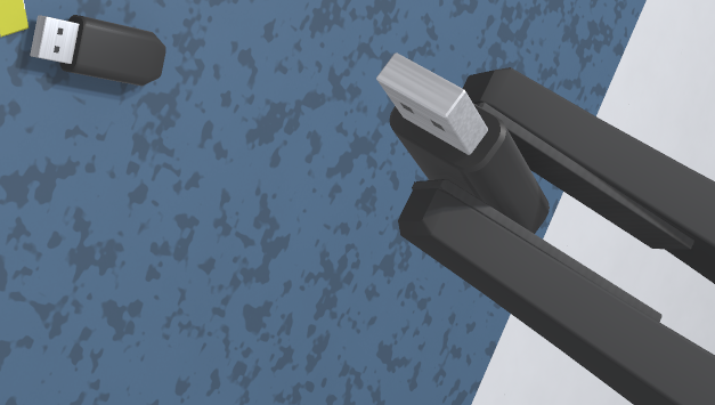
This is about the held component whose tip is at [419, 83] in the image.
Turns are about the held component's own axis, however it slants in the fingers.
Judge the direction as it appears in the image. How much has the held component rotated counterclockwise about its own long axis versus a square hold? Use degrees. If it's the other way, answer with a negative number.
-11
